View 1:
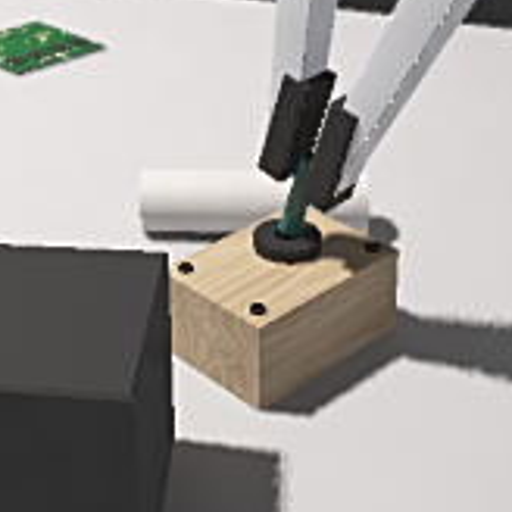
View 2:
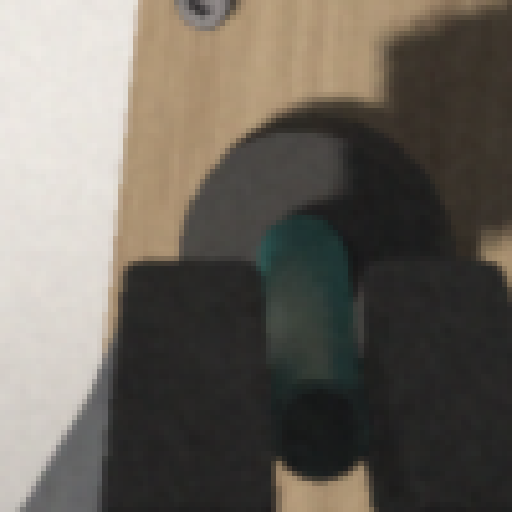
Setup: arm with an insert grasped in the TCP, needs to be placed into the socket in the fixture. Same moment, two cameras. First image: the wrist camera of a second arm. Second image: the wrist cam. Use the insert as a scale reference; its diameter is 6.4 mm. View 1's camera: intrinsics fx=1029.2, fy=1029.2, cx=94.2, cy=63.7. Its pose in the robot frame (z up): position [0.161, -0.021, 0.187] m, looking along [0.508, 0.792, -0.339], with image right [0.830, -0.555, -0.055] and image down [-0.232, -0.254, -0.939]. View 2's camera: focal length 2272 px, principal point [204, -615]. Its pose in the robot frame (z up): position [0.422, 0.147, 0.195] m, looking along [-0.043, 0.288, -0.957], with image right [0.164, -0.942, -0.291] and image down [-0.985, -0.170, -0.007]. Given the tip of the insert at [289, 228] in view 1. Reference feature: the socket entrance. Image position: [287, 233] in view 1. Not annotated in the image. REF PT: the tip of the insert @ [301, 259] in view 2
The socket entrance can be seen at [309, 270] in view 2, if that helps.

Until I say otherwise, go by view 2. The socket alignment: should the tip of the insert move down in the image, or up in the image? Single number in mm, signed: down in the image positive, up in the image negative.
1.2
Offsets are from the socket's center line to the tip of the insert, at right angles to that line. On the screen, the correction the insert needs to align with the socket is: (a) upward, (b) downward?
(b) downward
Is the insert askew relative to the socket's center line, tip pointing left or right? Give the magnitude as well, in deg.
left, 17°
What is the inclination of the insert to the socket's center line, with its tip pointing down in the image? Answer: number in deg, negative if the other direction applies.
0
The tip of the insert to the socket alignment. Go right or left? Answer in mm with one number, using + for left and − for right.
-0.3
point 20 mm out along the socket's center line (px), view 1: [288, 172]
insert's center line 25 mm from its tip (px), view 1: [310, 162]
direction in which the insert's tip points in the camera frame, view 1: [-0.14, 0.84, 0.53]
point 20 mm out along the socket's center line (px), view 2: [233, 383]
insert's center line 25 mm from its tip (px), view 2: [318, 415]
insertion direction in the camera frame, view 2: [0.29, 0.01, 0.96]
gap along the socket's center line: 1.1 mm
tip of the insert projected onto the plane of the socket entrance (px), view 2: [305, 254]
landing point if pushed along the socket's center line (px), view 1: [289, 232]
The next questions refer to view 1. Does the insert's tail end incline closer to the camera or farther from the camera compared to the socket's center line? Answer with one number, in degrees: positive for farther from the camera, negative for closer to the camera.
-10
